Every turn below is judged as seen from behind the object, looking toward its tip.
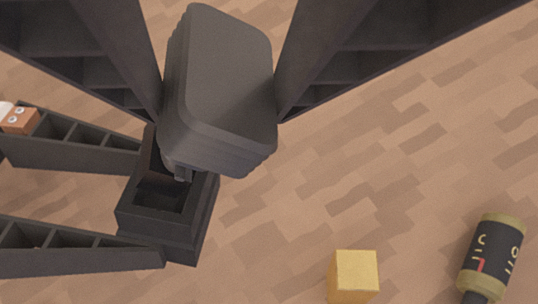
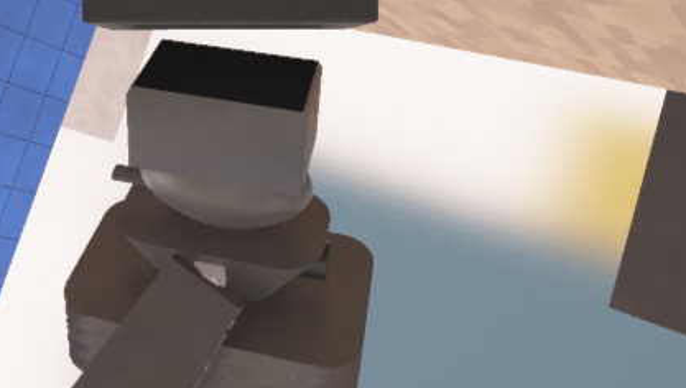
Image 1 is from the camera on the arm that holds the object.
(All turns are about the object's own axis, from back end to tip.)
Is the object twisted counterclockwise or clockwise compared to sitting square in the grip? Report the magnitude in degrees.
clockwise, 2 degrees
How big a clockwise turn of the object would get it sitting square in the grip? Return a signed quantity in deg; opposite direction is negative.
-2
